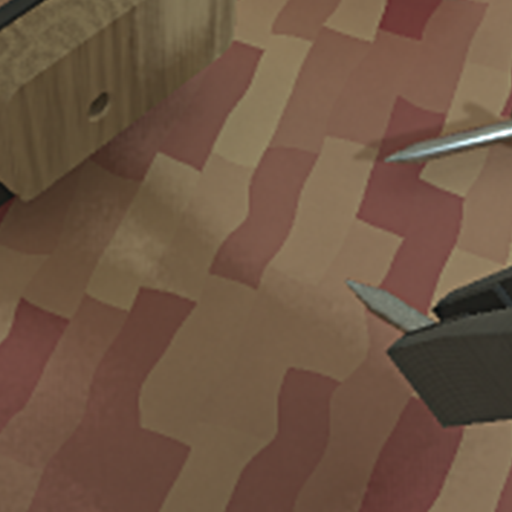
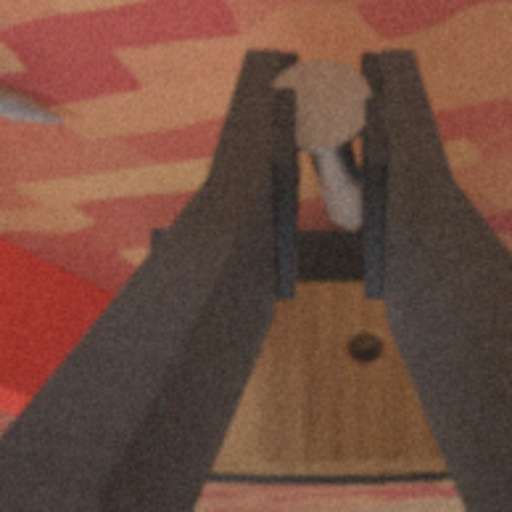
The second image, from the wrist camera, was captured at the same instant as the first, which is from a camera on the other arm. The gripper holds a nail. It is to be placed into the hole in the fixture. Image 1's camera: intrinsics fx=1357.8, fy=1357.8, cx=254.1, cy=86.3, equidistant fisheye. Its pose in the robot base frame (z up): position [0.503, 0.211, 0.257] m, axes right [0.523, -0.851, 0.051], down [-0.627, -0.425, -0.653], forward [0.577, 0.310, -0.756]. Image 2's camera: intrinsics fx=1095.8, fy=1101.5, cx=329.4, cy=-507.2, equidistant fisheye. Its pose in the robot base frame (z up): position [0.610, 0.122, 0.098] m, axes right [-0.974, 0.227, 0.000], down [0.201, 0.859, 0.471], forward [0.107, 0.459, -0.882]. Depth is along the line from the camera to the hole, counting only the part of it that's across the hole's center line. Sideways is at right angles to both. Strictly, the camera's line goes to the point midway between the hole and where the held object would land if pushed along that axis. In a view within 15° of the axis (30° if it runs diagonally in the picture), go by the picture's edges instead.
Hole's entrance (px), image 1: [100, 106]
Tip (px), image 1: [345, 280]
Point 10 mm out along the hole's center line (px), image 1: [132, 131]
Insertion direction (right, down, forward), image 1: [-0.73, -0.54, 0.41]
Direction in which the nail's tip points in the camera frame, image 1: [-0.79, -0.47, 0.40]
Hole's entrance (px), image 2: [365, 345]
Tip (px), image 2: [353, 229]
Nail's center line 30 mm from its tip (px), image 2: [326, 133]
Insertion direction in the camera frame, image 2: [0.04, 0.88, 0.47]
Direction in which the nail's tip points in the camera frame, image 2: [0.12, 0.86, 0.50]
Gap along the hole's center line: 68.5 mm
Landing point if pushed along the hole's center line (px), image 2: [361, 366]
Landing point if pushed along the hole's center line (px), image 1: [102, 91]
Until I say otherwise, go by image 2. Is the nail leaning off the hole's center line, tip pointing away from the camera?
Yes
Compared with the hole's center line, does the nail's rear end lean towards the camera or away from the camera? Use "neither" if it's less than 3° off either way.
neither
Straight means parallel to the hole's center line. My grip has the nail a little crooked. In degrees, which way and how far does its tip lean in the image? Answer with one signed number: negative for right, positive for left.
-5°
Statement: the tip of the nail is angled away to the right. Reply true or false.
true
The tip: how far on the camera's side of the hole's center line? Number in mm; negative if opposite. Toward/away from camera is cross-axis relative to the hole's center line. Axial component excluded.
4.4
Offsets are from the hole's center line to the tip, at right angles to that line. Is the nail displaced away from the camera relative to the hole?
No
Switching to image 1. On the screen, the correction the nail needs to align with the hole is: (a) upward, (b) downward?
(b) downward
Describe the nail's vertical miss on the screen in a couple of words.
Too far up
